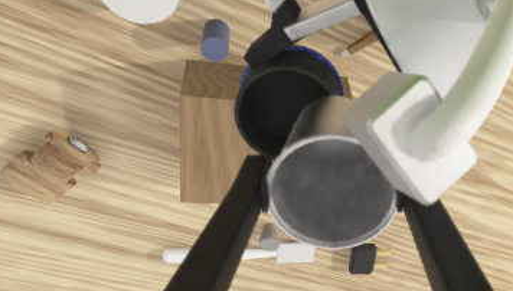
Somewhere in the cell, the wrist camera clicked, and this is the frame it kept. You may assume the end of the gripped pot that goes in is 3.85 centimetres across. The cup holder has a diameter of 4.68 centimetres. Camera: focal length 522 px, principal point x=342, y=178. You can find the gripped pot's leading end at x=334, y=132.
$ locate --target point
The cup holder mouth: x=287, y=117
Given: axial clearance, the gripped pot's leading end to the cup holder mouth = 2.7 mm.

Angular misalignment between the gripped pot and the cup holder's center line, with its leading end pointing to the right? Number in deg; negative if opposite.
0.0
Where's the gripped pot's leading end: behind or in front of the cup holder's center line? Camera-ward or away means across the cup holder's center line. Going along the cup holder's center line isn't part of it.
behind
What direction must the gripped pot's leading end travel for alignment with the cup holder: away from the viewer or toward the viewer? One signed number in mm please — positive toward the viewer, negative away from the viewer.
+4
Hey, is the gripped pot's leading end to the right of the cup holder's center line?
yes
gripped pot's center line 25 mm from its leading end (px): x=333, y=158
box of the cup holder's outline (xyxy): [238, 70, 335, 159]
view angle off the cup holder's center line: 25.6 deg
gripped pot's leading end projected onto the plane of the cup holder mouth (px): x=334, y=130
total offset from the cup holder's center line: 24 mm
